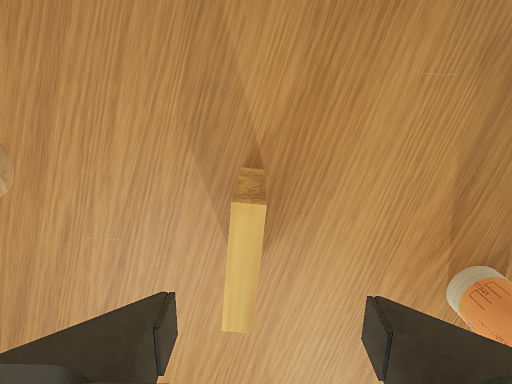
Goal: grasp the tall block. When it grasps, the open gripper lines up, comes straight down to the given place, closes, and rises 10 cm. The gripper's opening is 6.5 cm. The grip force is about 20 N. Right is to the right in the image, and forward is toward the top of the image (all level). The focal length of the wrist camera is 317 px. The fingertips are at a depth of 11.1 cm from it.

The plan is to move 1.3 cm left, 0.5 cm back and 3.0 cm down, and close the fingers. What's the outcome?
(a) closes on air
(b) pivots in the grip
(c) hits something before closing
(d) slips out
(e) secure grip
a

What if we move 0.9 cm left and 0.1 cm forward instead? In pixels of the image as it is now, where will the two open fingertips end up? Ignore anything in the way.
(151, 310) and (337, 314)

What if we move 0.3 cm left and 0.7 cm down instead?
(174, 300) and (349, 304)

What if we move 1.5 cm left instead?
(133, 313) and (319, 317)
